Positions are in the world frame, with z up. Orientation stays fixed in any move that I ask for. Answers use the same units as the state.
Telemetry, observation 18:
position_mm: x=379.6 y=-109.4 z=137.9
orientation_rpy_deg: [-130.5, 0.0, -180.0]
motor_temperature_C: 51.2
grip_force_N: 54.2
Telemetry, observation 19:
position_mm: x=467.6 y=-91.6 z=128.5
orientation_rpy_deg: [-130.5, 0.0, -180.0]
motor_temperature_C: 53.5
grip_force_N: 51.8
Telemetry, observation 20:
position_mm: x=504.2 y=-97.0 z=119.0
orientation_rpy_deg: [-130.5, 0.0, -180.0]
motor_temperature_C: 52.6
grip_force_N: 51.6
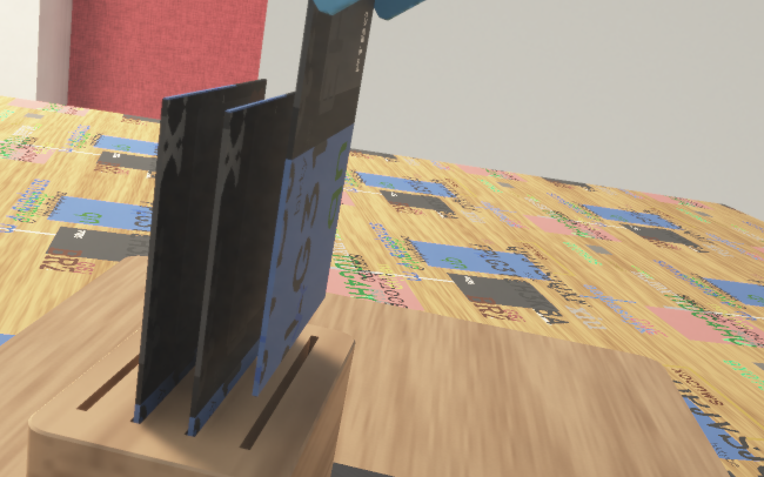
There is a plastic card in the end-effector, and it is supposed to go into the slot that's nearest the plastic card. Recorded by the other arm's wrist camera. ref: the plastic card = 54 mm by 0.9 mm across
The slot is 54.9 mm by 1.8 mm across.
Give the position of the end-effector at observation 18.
x=379.6 y=-109.4 z=137.9
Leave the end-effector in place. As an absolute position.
x=504.2 y=-97.0 z=119.0
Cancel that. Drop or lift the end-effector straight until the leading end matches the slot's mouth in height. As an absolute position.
x=504.2 y=-97.0 z=109.8
